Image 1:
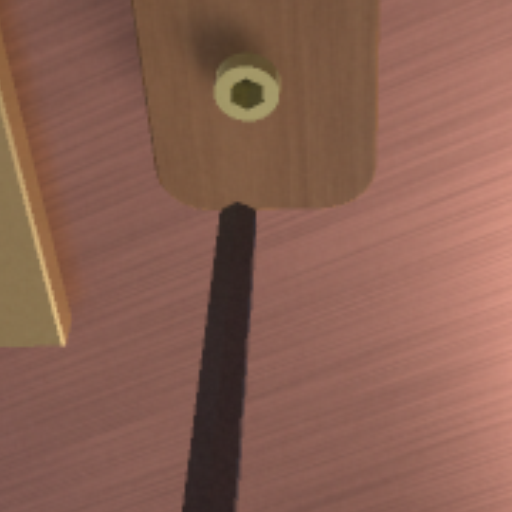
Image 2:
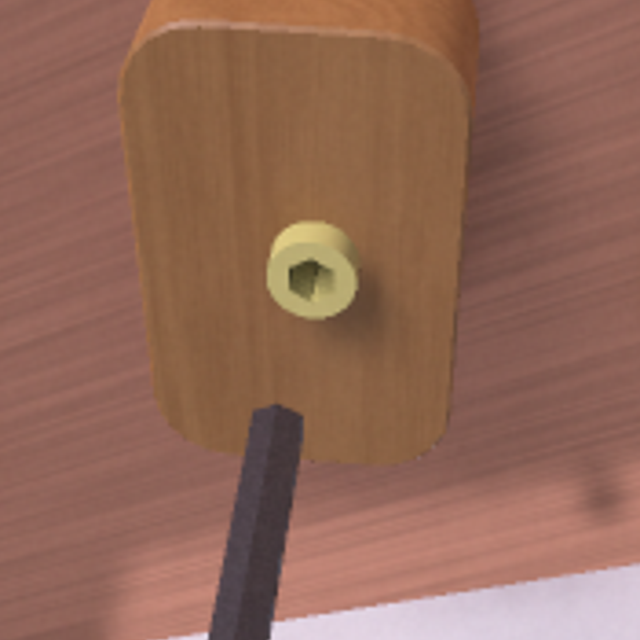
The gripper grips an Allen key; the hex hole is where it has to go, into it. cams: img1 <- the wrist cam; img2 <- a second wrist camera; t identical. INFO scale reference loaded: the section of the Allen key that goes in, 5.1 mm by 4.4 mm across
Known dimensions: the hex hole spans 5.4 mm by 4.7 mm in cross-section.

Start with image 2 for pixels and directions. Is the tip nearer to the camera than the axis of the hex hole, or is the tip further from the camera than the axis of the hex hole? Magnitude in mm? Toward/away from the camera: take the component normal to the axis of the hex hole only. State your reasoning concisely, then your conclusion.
Image 2: tip at [279, 420], hex hole at [311, 281]
Image 1: tip at [238, 217], hex hole at [246, 94]
Let g be the gap along the axis, d the offset away from image 2's camera, and s the offset to the right in image 2
s ≈ -0.3 mm
In image 2 it looks 12.3 mm out along the axis: 0.58 g + 0.81 d = 12.3
In image 1 it looks 15.5 mm out along the axis: 0.55 g - 0.83 d - 0.05 s = 15.5
Solving: g = 24.5 mm, d = -2.4 mm
Answer: nearer, 2.4 mm
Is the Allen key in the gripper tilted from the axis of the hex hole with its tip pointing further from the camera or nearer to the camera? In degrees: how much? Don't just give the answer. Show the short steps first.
Tip at [279, 420]
20 mm back along its center line: [244, 611]
If it were straight, that would be at [244, 587]
The difference has a component of 25.0 px further from the camera
At about 8.37 px/mm, that's 25.0 / 8.37 = 3.0 mm
Its rear end leans asin(3.0 / 20) = 9° that way, so its tip points nearer to the camera
Answer: nearer, 9°
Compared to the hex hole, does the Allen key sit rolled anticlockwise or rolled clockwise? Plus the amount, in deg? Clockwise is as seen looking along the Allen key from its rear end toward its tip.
0°
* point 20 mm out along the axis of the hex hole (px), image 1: [240, 181]
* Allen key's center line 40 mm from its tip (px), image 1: [217, 438]
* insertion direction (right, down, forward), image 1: [-0.07, -0.63, 0.78]
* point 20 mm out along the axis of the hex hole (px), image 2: [285, 409]
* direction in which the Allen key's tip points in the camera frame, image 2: [0.10, -0.81, 0.57]
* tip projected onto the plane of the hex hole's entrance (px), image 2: [312, 260]
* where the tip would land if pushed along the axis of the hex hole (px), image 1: [247, 108]
